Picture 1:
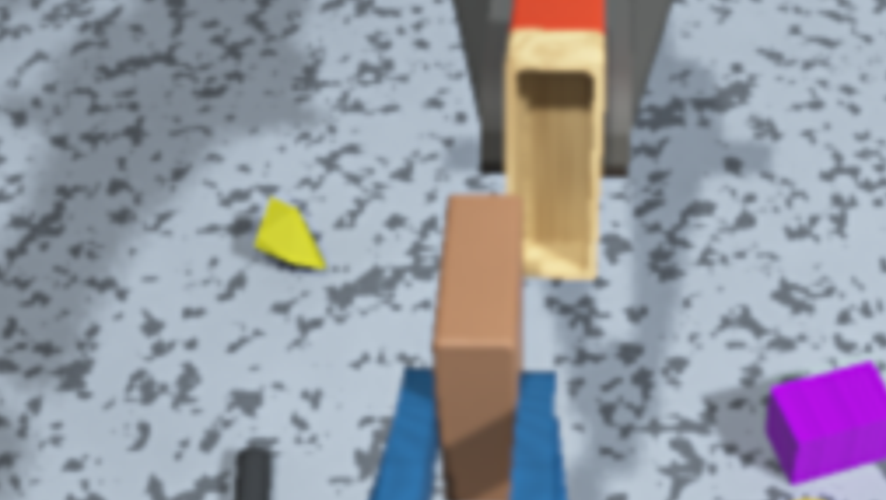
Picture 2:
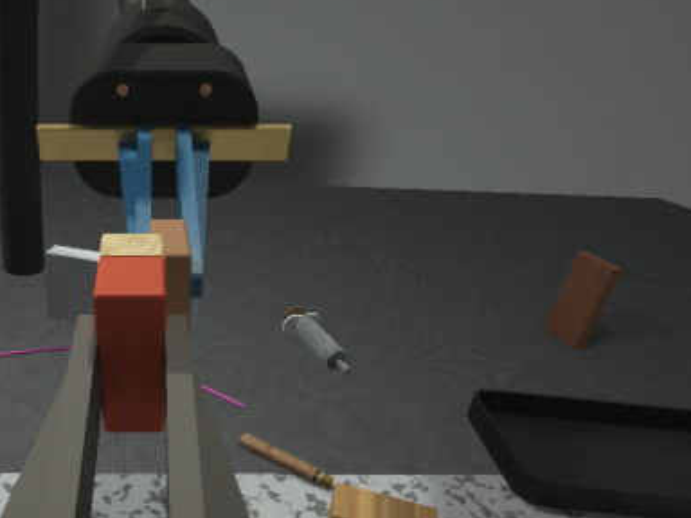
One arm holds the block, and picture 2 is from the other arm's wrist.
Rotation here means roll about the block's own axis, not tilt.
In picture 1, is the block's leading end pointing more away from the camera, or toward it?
away
